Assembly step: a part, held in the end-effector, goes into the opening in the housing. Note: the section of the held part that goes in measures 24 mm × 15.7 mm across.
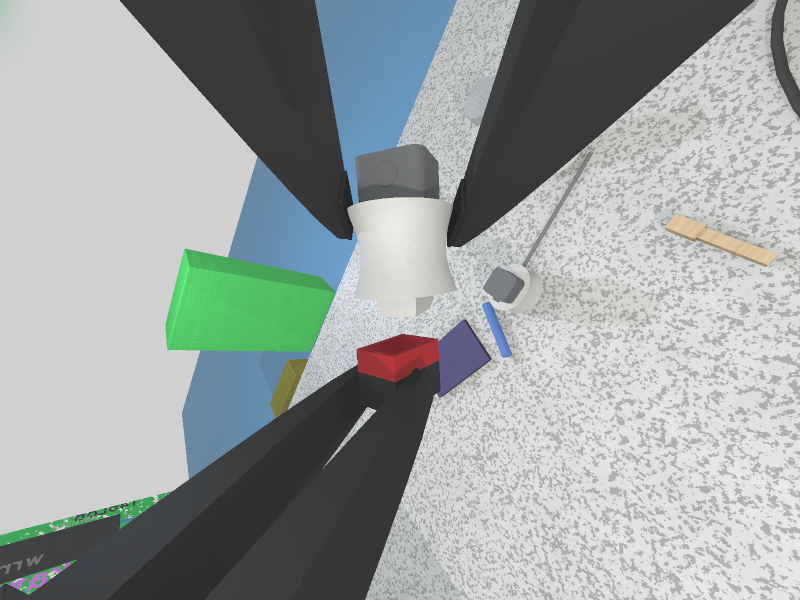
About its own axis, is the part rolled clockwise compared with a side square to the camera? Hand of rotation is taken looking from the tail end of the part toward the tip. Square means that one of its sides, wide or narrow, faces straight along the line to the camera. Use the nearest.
yes
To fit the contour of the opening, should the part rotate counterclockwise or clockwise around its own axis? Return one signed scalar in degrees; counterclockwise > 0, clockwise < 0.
-20
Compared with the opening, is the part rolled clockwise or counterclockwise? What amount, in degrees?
counterclockwise, 20 deg
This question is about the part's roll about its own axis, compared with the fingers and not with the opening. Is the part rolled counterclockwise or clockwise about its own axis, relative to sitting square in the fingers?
clockwise
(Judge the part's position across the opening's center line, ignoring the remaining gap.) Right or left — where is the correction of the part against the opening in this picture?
Left
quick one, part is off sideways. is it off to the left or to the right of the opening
to the right
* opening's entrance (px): (398, 343)
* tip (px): (407, 312)
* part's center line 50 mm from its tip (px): (399, 186)
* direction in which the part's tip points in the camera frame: [0.07, 0.99, 0.12]
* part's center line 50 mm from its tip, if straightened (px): (399, 186)
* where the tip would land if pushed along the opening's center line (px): (409, 344)
